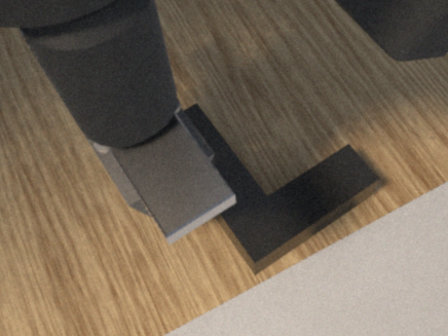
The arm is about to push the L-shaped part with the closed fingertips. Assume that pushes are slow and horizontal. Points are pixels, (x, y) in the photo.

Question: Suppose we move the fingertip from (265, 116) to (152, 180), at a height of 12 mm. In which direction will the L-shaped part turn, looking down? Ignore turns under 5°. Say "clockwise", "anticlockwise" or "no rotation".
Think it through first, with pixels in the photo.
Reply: In the photo, it goes mostly left.
The center of mass is at (259, 189).
The push's line passes above the center of mass.
Pushing left, above the center of mass, turns it counterclockwise.
Answer: anticlockwise
